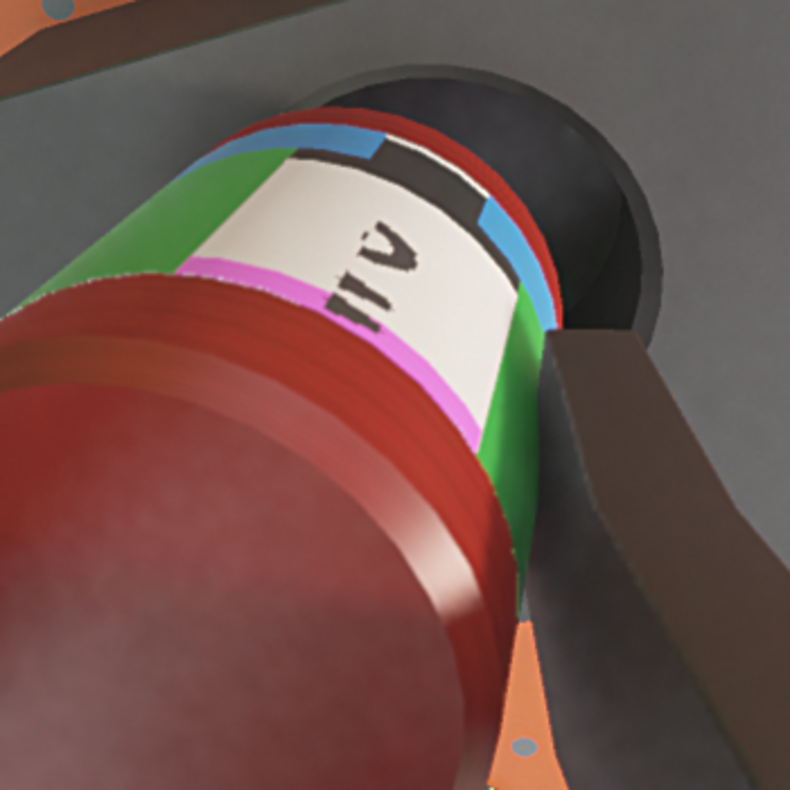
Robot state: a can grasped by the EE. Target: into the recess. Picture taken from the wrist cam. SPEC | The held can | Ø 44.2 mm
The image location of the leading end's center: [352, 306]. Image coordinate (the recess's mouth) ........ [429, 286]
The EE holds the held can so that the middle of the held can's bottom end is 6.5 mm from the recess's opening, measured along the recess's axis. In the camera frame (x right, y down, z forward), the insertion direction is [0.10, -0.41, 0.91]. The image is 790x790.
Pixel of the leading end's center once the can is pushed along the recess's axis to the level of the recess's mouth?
[359, 279]
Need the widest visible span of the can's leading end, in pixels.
378 px
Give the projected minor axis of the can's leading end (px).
336 px
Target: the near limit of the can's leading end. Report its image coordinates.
[384, 127]
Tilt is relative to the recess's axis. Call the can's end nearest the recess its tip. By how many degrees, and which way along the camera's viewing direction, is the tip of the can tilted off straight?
2° away from the camera
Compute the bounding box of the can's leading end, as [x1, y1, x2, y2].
[174, 123, 542, 471]
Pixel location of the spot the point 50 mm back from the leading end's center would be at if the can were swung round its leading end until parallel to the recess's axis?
[267, 645]
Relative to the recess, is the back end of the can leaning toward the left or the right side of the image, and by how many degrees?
Toward the left side, 7 degrees
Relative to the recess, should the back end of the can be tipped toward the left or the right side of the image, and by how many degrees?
Toward the right side, 7 degrees
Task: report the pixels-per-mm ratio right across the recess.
9.1
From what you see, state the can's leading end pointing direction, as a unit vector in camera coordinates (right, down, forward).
[0.22, -0.34, 0.91]
